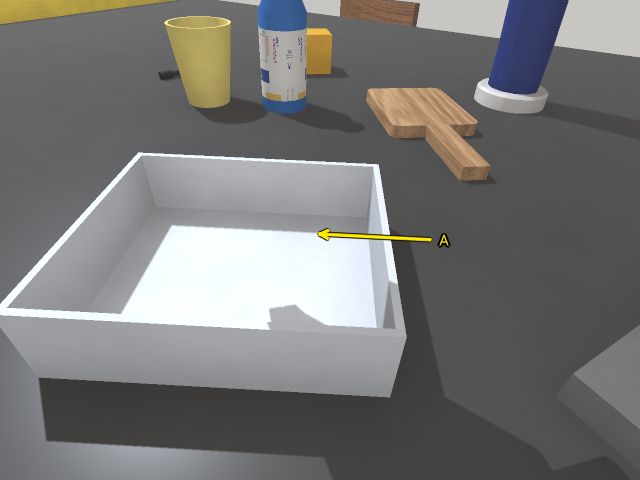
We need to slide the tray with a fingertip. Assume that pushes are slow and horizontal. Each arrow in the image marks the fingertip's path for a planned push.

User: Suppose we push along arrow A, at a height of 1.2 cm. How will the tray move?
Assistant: It slides, and turns counterclockwise by about 15° (seen from above).
